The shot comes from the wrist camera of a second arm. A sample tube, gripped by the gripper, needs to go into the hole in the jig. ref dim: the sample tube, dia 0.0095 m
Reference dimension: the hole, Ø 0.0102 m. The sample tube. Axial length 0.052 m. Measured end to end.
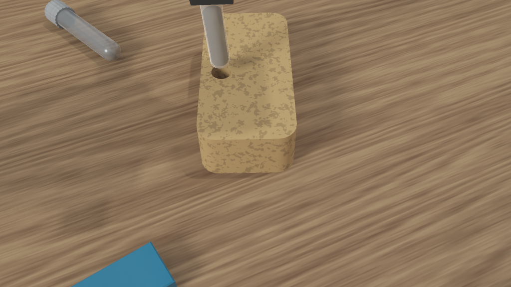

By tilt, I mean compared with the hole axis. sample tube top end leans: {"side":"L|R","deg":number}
{"side":"L","deg":4}

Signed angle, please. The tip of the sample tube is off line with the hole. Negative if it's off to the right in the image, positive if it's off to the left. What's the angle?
-4°

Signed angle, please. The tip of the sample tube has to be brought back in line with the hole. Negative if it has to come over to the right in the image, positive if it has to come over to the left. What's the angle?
4°

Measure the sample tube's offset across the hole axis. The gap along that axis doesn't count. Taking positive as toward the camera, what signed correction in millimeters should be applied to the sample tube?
-1.6 mm

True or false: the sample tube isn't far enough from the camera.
True

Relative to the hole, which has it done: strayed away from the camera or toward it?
toward
